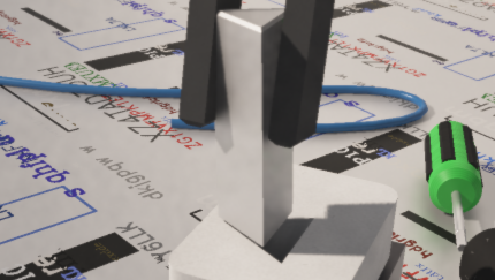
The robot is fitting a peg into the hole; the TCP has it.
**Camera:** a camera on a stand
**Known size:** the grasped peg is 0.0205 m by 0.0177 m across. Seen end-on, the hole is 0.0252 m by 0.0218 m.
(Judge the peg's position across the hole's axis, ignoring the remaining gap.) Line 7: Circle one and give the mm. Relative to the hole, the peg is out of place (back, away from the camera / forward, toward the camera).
Back, away from the camera, 1.8 mm

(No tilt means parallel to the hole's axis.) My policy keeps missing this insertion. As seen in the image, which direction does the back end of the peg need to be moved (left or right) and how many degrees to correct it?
Right, 3 degrees

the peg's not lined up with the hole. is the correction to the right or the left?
to the right

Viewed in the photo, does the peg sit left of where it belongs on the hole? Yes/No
Yes

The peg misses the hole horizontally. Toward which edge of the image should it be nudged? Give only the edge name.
right
